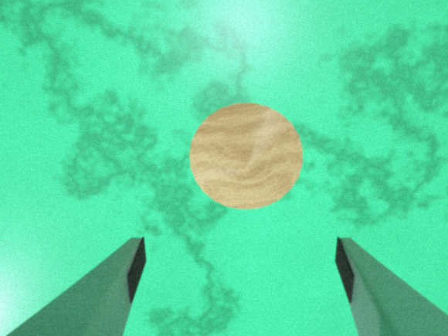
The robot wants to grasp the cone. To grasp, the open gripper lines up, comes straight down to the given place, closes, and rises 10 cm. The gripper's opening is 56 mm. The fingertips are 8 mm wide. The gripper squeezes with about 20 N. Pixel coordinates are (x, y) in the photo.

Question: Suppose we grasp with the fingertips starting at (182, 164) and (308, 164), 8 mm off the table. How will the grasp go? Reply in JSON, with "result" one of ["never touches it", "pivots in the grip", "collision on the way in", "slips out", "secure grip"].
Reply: {"result": "slips out"}
